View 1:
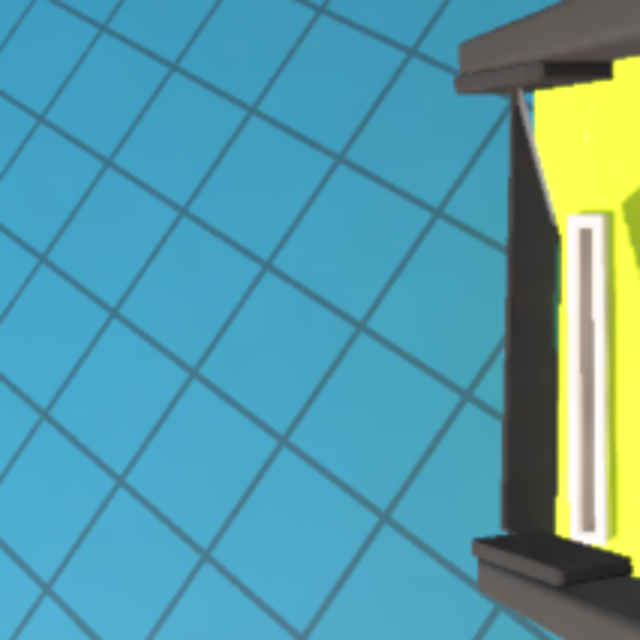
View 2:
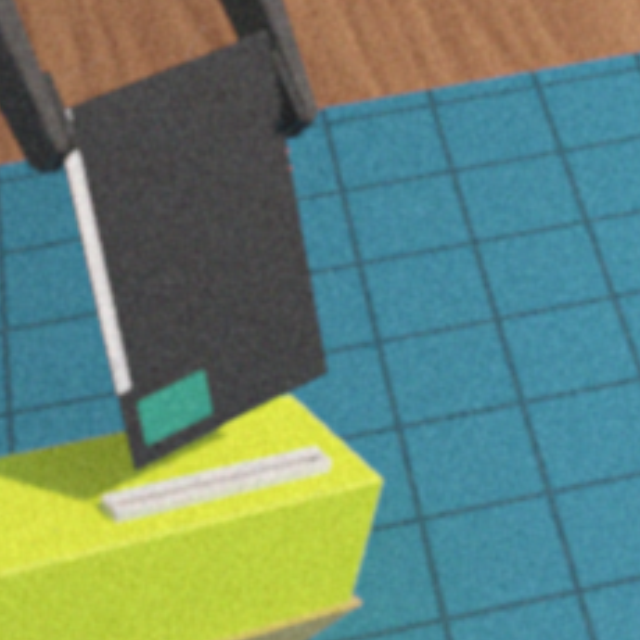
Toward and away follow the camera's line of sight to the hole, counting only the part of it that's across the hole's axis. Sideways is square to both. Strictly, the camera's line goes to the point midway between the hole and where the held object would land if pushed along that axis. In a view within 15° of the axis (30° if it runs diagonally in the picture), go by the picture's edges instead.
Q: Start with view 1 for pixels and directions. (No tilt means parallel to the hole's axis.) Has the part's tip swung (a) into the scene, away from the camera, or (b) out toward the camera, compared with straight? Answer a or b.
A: a
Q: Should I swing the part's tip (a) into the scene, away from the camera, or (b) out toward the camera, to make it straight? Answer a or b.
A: b
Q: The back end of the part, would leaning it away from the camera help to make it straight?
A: Yes
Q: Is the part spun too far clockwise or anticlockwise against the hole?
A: anticlockwise
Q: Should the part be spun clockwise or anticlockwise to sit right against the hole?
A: clockwise
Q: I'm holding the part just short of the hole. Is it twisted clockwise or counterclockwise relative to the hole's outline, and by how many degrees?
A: Counterclockwise, 2 degrees.
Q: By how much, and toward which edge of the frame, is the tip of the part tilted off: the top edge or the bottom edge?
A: 8° toward the bottom edge
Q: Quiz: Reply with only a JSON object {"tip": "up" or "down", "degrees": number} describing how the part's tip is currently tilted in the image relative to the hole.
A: {"tip": "down", "degrees": 8}
